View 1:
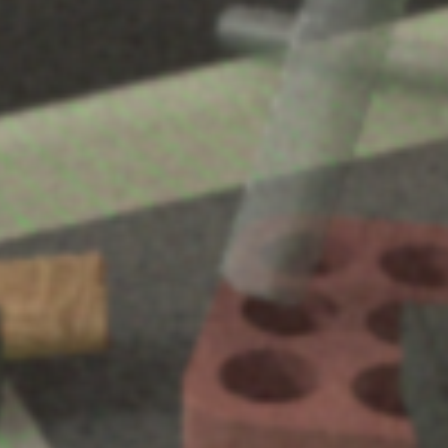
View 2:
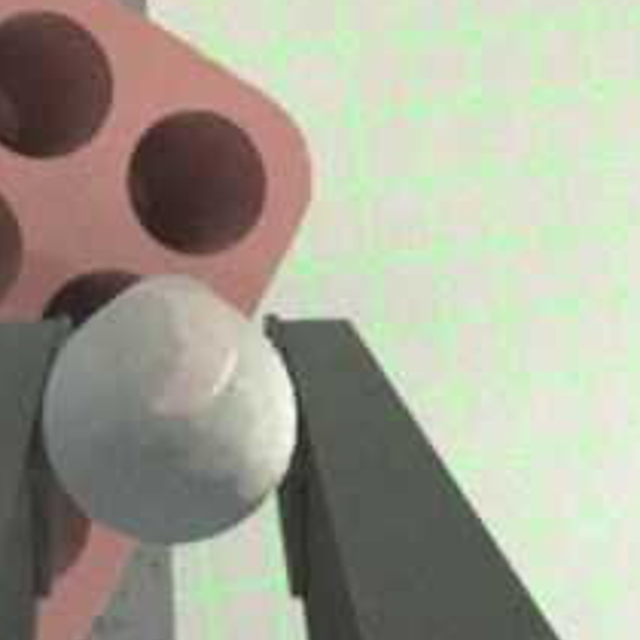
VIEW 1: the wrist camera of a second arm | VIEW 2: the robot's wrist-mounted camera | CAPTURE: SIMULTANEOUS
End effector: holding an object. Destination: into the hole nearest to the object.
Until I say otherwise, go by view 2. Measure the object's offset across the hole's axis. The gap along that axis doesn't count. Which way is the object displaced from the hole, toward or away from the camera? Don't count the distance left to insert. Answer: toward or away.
away
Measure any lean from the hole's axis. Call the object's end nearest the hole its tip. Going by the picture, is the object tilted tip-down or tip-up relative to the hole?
tip-up
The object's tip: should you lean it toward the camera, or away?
toward
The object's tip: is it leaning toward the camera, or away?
away
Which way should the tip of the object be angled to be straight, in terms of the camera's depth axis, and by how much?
Toward the camera, 19°
